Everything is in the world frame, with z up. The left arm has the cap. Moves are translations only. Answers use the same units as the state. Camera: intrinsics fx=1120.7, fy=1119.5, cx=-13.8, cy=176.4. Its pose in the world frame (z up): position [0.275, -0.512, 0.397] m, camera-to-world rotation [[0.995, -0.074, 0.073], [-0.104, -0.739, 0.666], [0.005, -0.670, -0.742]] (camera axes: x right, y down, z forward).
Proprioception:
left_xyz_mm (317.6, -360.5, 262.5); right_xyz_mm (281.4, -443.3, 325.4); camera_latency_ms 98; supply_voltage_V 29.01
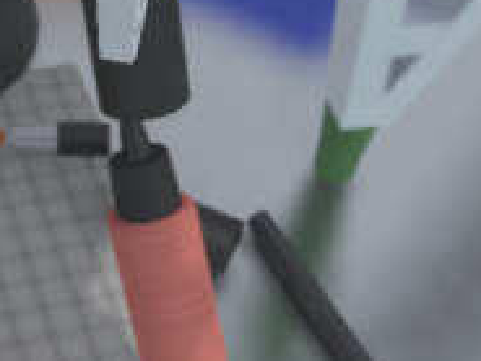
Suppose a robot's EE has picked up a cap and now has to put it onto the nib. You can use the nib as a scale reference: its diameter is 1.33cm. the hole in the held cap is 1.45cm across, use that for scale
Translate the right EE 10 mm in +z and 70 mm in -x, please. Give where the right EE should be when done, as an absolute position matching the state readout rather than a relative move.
(211.4, -443.3, 335.4)
